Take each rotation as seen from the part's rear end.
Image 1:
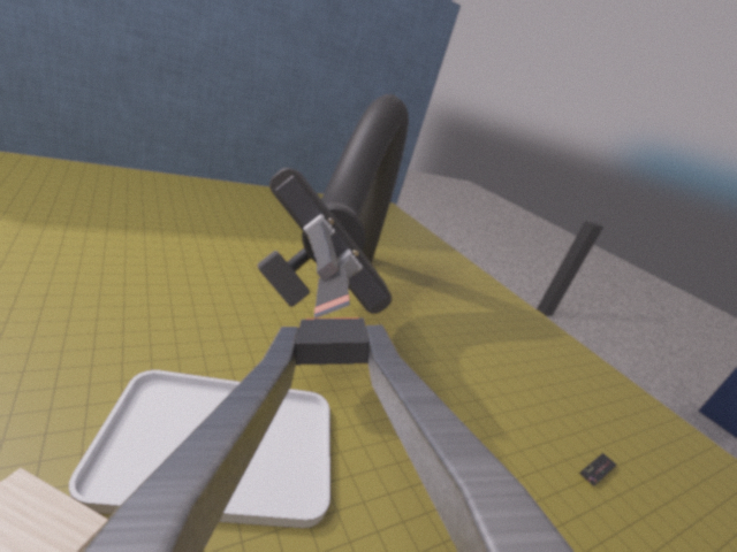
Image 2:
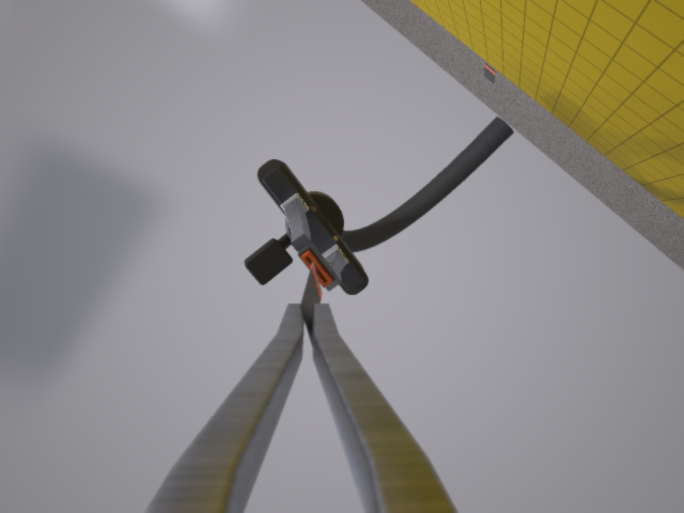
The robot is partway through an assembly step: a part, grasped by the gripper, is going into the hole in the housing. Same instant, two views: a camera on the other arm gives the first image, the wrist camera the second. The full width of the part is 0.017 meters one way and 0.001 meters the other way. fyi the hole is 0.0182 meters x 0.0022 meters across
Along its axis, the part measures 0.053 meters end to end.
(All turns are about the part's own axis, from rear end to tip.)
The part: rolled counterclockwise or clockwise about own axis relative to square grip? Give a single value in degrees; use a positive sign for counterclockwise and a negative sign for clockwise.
15.4
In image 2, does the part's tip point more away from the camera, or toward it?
away
